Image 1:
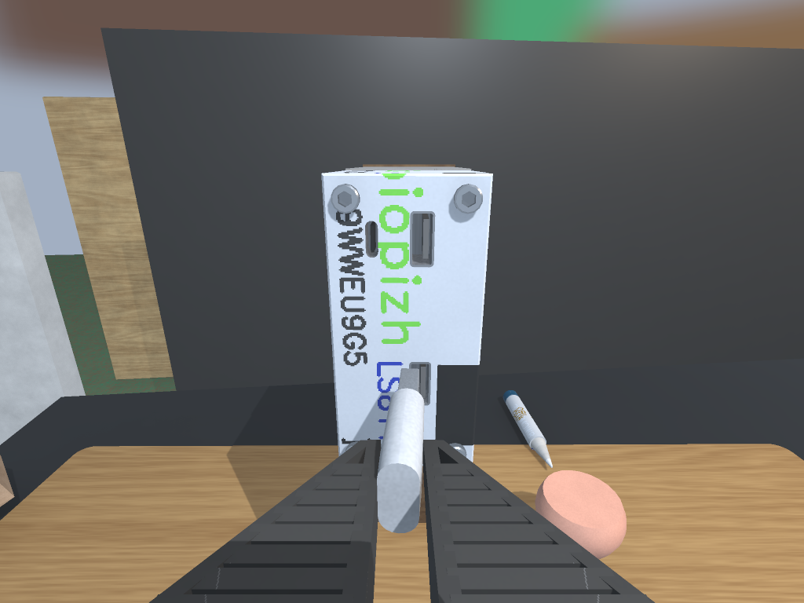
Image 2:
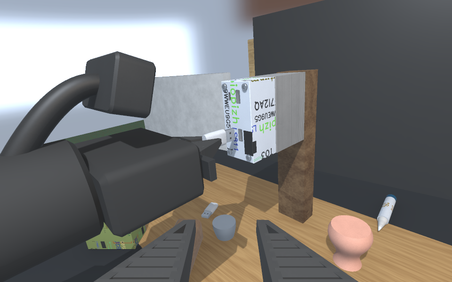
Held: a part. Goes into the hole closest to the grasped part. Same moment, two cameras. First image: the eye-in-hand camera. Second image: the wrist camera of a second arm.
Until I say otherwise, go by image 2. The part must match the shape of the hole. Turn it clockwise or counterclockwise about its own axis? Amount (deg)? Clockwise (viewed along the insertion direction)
0°
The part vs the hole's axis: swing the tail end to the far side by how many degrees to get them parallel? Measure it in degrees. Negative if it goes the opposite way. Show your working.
Leading end at x=233, y=133
10 mm back along its center line: x=225, y=136
If it were straight, that would be at x=226, y=136
The difference has a component of 0.3 px to the far side
At about 0.64 px/mm, that's 0.3 / 0.64 = 0.5 mm
Its tail end leans asin(0.5 / 10) = 3° that way, so its leading end points to the near side
Final answer: -3
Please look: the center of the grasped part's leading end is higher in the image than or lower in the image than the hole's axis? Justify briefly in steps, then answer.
Leading end at x=233, y=133, hole at x=240, y=135
Gap along the axis ≈ 7.4 mm
Pushed straight in, it lands at x=238, y=132
Its miss has a component of 3.5 px toward the top of the picture
Scale that way ≈ 0.97 px/mm
Offset = 3.5 / 0.97 = 3.6 mm
Final answer: higher
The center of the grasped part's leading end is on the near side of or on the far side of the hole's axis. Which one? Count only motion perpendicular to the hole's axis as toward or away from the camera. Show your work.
Image 2: leading end at x=233, y=133, hole at x=240, y=135
Image 1: leading end at x=410, y=389, hole at x=419, y=384
Let g be the gap along the axis, d the offset away from image 2's camera, and s the offset downward in image 2
s ≈ -3.6 mm
In image 2 it looks 6.3 mm out along the axis: 0.74 g + 0.68 d + 0.01 s = 6.3
In image 1 it looks -2.5 mm across the axis (right is positive): -0.94 d + 0.33 s = -2.5
Solving: g = 7.3 mm, d = 1.4 mm
Final answer: far side
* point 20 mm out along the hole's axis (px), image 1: x=421, y=430
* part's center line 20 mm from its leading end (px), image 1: x=404, y=441
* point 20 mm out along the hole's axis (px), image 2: x=226, y=140
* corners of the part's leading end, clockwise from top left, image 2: x=231, y=127, x=234, y=128, x=235, y=140, x=232, y=139
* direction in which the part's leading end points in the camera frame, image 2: [0.77, -0.25, 0.58]
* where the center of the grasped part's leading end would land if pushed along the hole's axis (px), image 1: x=410, y=374
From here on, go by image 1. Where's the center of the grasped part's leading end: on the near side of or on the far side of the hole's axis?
near side
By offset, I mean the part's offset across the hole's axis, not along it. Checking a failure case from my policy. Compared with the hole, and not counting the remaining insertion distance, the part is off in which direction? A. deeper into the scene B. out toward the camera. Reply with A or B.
B
